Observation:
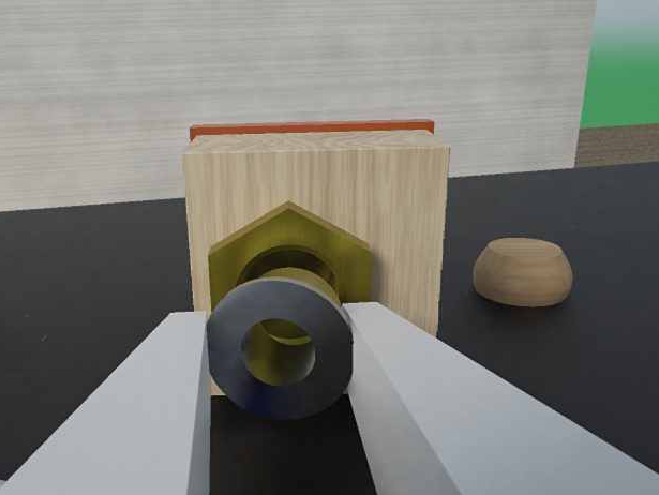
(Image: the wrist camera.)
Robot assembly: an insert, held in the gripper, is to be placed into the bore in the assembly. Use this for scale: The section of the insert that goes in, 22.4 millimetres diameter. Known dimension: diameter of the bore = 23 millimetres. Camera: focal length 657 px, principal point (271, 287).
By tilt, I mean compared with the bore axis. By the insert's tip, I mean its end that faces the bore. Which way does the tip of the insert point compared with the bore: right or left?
Right
